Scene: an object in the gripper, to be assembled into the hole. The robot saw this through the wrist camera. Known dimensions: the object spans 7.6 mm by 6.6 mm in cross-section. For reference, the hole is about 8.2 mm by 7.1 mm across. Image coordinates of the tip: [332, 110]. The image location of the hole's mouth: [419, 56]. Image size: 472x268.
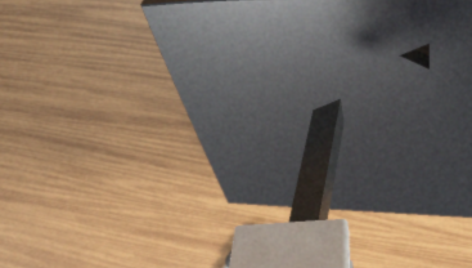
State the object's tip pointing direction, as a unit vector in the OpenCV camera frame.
[0.16, -0.82, 0.54]
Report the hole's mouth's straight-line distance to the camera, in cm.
13.5 cm
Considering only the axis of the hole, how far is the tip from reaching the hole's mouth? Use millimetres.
17.6 mm
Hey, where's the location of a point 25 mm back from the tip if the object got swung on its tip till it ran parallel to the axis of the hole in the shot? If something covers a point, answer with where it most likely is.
[313, 206]
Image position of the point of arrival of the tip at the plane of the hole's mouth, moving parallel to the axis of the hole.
[343, 56]
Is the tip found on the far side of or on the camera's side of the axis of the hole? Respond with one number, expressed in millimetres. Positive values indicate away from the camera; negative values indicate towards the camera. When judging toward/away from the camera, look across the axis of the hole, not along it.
3.4
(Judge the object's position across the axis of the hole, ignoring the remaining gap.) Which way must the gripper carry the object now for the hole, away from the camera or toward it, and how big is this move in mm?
Toward the camera, 3.4 mm.
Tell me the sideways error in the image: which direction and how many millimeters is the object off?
Left, 17.7 mm
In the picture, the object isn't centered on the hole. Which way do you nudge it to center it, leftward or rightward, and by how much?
Rightward, 17.7 mm
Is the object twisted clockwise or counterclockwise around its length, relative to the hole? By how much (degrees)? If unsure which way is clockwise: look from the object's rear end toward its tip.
0 deg
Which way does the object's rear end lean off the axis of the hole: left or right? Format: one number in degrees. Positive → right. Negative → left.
0
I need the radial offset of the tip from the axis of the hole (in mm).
18.0 mm
